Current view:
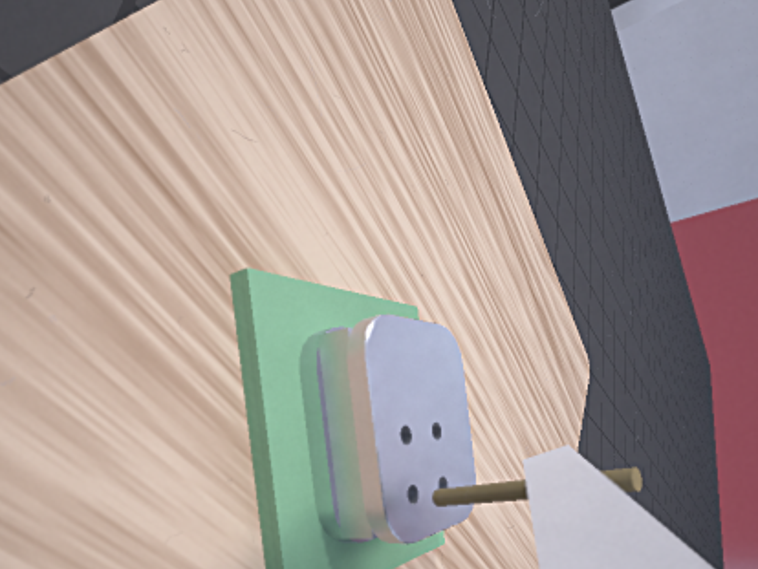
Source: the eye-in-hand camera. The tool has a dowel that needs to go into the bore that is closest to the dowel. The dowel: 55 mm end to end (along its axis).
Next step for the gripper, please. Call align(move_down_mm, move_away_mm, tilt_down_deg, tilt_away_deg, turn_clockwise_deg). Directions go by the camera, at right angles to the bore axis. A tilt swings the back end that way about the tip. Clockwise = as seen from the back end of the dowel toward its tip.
align(-1.2, -0.9, 3, 10, 0)
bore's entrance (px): (413, 494)
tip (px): (438, 498)
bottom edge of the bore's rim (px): (413, 504)
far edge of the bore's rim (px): (418, 494)
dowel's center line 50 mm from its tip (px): (615, 481)
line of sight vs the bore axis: 56 deg
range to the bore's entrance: 15.1 cm
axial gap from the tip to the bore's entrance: 8 mm
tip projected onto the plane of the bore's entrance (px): (414, 498)
